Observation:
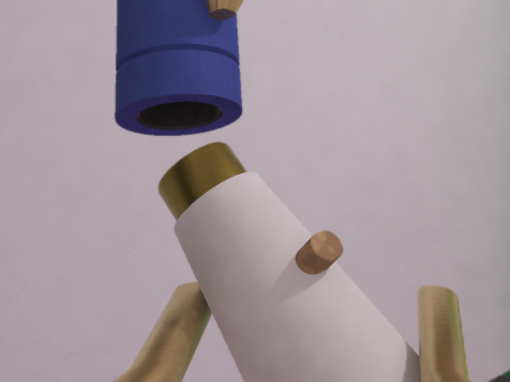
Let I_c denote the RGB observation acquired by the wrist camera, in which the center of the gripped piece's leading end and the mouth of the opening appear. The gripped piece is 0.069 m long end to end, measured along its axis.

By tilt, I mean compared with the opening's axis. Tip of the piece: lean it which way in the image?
Right
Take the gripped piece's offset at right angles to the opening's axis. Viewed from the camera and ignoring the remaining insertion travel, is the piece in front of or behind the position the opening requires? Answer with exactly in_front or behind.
in_front
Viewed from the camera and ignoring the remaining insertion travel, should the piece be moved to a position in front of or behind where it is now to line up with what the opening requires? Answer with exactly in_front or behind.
behind
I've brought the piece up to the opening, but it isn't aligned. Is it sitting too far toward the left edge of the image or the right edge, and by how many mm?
The right edge, 1.6 mm
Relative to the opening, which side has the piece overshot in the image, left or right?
Right
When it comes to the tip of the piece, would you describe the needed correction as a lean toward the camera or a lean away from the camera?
Toward
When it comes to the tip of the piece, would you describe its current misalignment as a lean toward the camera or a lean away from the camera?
Away
